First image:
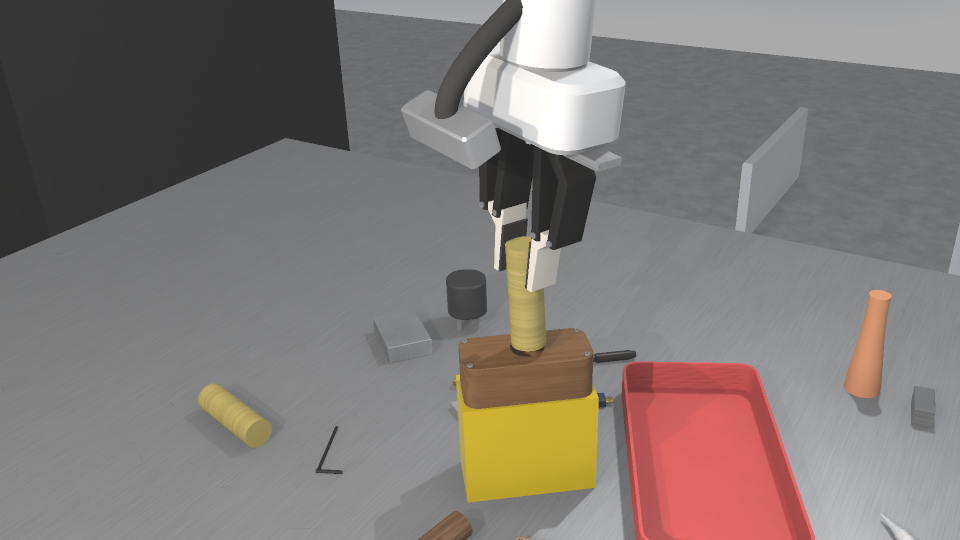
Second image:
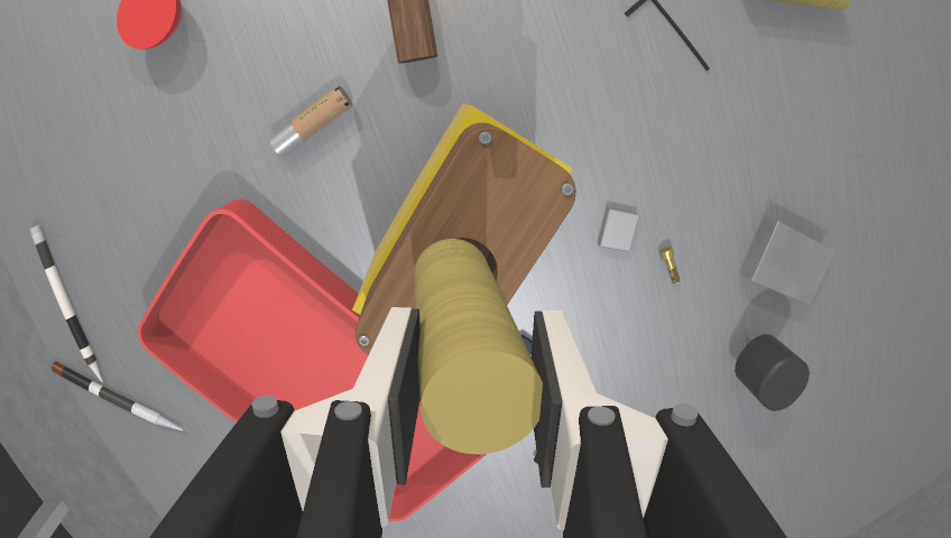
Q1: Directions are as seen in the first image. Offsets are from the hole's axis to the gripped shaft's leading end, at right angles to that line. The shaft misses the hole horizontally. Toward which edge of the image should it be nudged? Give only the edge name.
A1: left
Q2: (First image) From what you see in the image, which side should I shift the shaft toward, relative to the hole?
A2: The left
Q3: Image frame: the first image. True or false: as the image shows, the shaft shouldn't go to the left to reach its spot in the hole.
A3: False
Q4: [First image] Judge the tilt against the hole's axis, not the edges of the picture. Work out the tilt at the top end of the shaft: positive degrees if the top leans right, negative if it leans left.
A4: -2°
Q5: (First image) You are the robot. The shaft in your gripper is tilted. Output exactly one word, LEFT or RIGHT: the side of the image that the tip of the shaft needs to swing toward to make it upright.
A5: LEFT
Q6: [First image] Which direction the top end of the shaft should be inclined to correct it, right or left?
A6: It should be inclined to the right.
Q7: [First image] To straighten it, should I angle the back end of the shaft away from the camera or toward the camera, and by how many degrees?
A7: Toward the camera, 3 degrees
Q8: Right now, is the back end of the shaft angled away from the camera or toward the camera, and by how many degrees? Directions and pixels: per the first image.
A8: Away from the camera, 3 degrees
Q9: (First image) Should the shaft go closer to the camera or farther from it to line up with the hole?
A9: Farther
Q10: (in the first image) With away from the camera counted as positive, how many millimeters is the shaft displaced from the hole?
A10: -3.8 mm
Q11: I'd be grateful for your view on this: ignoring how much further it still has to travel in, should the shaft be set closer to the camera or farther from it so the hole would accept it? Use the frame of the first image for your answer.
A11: farther
